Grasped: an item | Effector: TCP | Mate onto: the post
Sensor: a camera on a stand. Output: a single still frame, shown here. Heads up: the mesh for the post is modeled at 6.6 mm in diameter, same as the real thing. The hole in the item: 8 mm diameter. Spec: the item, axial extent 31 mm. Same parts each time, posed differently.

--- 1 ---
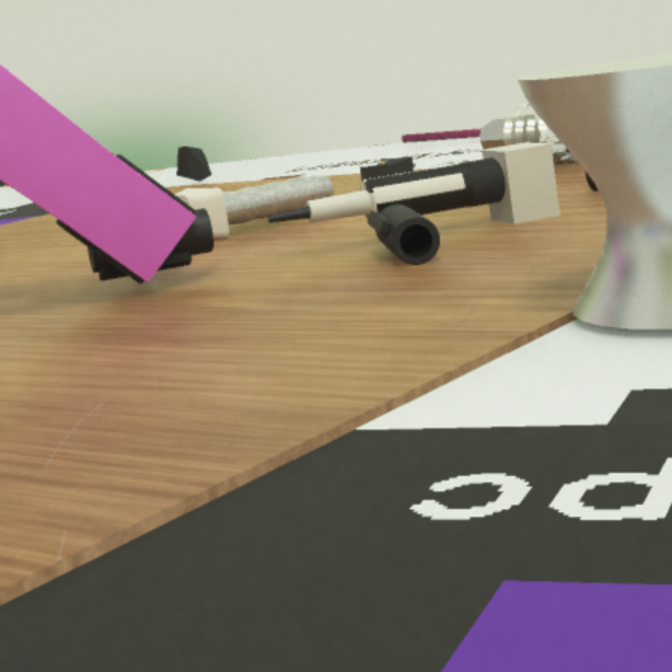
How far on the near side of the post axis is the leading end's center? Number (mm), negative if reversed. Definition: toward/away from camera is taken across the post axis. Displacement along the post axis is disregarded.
0

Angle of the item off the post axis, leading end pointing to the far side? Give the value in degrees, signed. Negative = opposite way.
0.0

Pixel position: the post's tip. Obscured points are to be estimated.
[268, 219]

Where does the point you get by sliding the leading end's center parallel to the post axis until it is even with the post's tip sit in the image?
[268, 219]

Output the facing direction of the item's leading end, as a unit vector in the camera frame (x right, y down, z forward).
[0.94, -0.16, 0.29]

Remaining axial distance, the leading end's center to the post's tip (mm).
16 mm

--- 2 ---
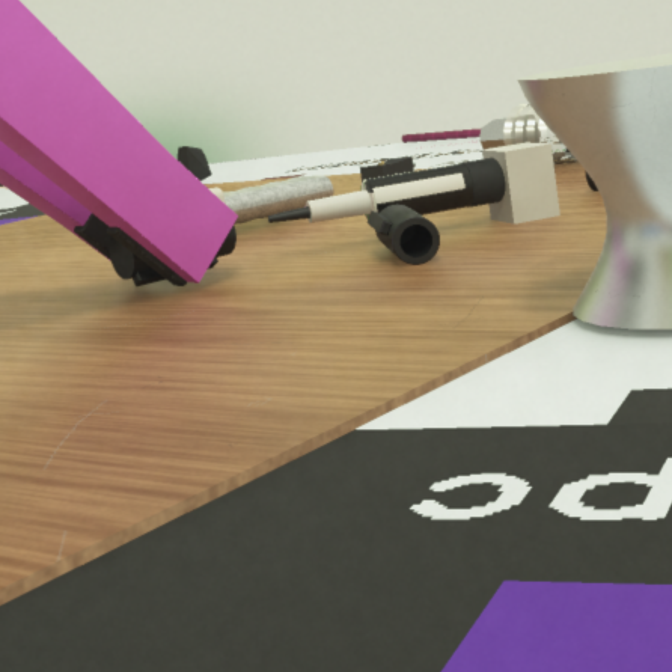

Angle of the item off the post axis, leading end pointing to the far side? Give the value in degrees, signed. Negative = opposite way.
21.9

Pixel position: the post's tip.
[268, 219]

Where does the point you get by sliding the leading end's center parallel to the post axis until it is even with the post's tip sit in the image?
[269, 224]

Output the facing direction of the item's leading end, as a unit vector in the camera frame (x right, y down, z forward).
[0.76, -0.16, 0.63]

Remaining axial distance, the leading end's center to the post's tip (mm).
12 mm
